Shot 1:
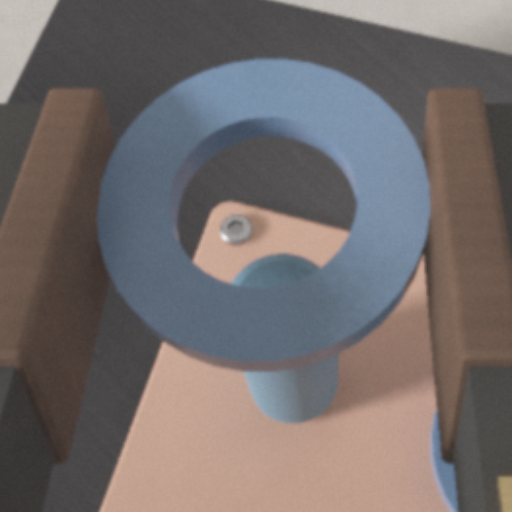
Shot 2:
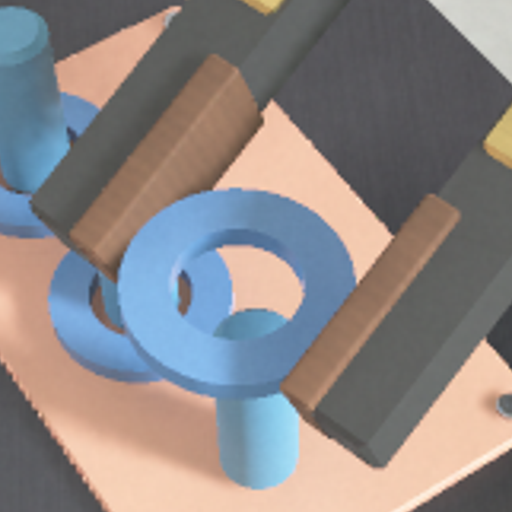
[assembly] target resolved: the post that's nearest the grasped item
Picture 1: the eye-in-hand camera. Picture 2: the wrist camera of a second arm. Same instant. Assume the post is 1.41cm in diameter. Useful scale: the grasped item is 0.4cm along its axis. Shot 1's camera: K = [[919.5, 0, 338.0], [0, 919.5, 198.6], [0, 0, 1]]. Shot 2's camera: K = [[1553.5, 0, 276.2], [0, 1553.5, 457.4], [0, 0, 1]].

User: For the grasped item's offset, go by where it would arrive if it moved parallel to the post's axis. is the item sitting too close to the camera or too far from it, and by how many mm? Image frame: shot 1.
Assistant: too far from the camera, 4.4 mm
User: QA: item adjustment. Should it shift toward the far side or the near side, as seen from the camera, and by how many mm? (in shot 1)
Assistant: Near side, 4.4 mm
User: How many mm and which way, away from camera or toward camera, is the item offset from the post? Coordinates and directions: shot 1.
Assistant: 4.4 mm away from the camera.
